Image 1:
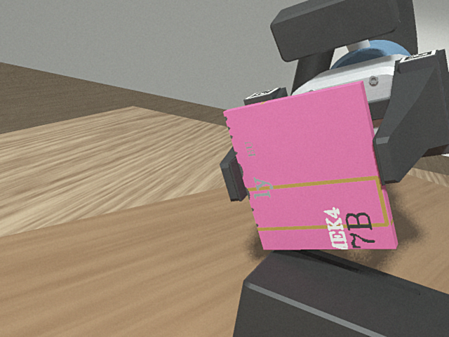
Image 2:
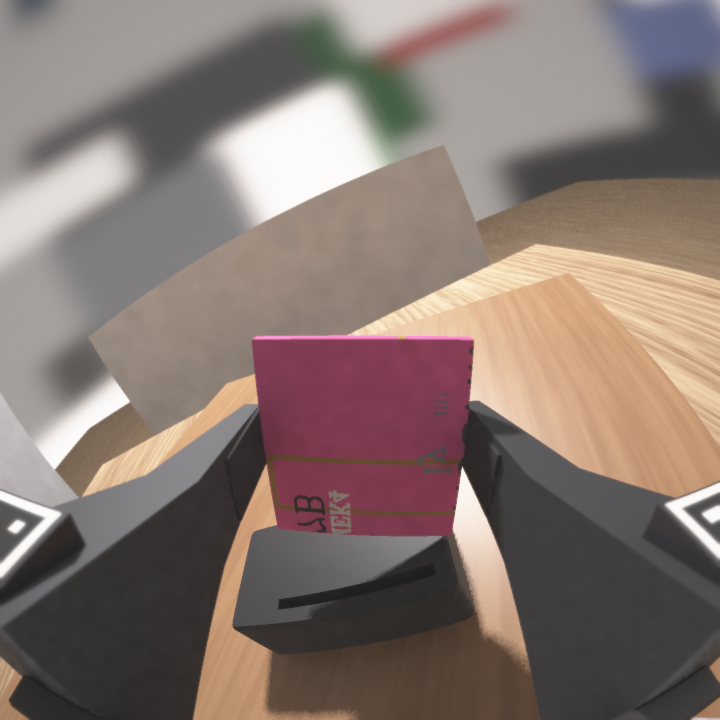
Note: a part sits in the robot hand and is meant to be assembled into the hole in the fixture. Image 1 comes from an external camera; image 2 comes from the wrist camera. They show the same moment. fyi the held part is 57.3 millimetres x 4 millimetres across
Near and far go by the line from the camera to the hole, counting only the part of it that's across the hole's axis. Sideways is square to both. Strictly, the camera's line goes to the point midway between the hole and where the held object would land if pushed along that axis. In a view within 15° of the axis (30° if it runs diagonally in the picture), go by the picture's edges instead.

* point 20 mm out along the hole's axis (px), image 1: (362, 227)
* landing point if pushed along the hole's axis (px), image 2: (378, 550)
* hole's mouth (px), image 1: (351, 268)
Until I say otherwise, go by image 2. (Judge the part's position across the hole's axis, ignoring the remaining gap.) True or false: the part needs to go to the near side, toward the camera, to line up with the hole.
True
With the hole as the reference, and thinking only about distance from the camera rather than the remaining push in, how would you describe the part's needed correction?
Closer to the camera
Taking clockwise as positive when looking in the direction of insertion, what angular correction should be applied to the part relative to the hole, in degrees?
-5°
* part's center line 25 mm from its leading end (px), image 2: (362, 470)
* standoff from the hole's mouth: 12.3 mm
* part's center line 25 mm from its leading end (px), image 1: (311, 192)
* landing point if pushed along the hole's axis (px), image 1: (319, 273)
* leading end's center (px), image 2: (363, 531)
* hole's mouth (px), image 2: (350, 591)
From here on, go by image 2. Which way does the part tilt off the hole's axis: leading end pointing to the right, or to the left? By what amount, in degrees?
25° left
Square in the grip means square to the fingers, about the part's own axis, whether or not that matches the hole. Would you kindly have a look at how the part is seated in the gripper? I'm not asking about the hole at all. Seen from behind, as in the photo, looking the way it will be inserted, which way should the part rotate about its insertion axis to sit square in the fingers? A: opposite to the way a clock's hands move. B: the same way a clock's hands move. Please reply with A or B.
A
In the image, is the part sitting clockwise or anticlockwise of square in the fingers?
clockwise
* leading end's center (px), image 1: (325, 247)
